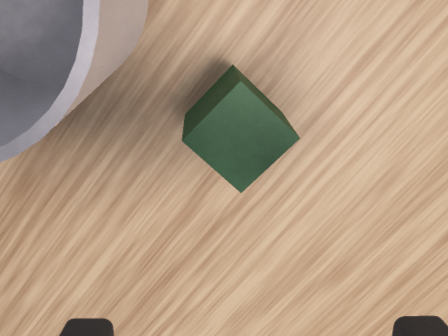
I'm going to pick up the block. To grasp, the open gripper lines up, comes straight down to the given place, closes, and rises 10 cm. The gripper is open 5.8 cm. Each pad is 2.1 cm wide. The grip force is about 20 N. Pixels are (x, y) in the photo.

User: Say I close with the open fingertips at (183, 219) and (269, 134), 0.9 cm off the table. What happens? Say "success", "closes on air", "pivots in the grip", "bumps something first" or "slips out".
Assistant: bumps something first
